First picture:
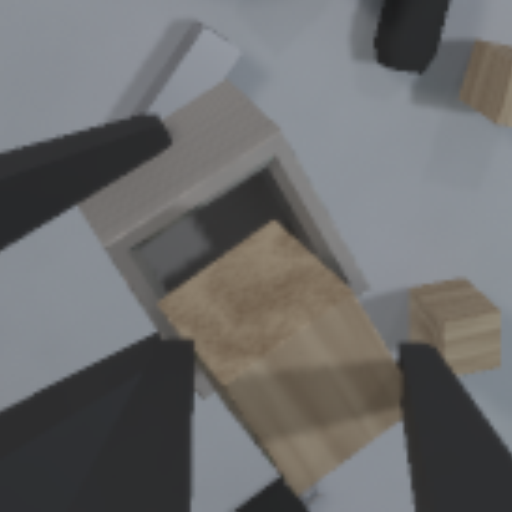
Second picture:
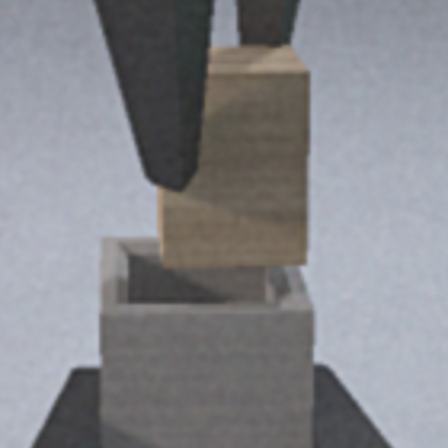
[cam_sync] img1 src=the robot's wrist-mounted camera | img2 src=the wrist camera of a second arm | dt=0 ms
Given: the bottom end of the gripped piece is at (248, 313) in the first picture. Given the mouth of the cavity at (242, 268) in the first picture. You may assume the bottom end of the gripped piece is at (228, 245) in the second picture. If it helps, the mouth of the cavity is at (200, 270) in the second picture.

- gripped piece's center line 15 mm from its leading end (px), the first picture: (292, 360)
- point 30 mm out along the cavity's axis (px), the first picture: (321, 368)
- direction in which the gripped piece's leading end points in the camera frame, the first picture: [-0.32, -0.25, 0.91]
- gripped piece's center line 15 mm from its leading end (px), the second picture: (229, 135)
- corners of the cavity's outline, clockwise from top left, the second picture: (126, 245), (265, 243), (281, 297), (128, 299)
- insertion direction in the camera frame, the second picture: [0.02, 0.96, 0.28]
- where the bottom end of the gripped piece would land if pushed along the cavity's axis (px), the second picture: (228, 276)
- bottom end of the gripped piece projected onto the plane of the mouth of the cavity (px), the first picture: (238, 299)
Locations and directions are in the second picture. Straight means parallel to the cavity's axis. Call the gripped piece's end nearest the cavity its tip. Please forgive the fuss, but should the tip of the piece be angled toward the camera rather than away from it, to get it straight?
No
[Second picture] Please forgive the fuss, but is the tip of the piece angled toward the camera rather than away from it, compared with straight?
Yes
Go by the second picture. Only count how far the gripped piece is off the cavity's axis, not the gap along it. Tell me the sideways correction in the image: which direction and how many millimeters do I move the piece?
Left, 3.7 mm
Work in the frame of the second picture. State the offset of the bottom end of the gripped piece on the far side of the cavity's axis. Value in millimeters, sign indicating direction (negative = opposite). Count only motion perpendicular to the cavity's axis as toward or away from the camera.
-2.3
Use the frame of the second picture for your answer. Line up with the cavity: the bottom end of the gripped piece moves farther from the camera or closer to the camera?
farther
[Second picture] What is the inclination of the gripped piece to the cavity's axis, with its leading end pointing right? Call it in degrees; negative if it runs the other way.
0
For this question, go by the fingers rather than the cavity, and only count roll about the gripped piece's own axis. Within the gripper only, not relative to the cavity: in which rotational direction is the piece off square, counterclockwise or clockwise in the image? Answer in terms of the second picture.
Counterclockwise
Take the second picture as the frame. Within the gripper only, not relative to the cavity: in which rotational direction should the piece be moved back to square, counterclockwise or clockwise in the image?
Clockwise
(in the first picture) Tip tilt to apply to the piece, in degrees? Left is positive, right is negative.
-3°
